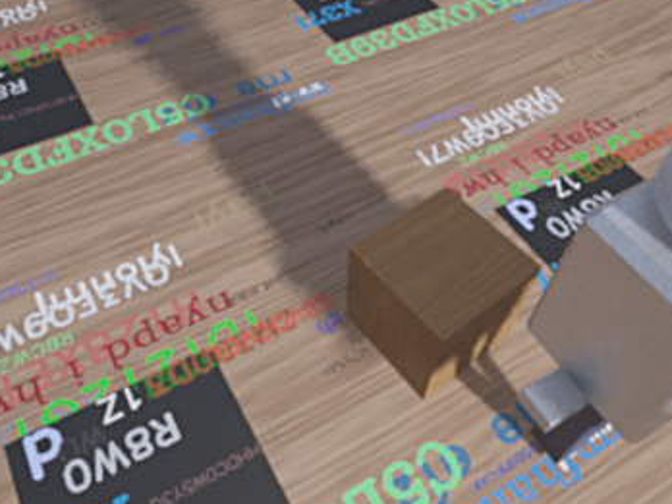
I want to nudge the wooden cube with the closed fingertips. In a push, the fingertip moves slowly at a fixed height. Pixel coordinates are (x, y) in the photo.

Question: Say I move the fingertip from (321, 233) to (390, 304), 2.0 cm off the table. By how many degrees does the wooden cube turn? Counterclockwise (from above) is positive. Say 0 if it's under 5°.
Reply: 15
